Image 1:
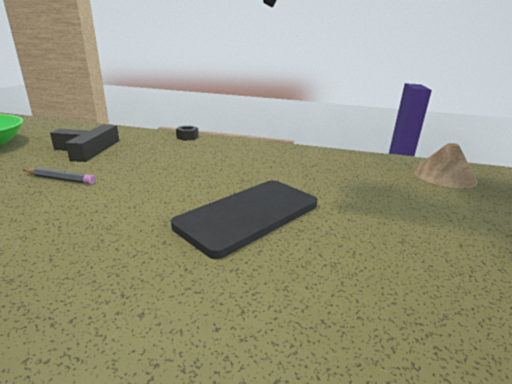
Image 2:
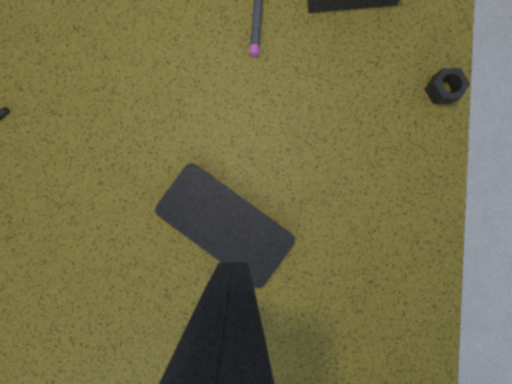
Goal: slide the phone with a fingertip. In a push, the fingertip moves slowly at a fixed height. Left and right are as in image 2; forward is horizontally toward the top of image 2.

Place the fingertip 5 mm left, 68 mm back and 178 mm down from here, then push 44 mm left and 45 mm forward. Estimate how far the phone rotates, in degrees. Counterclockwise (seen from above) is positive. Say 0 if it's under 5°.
0
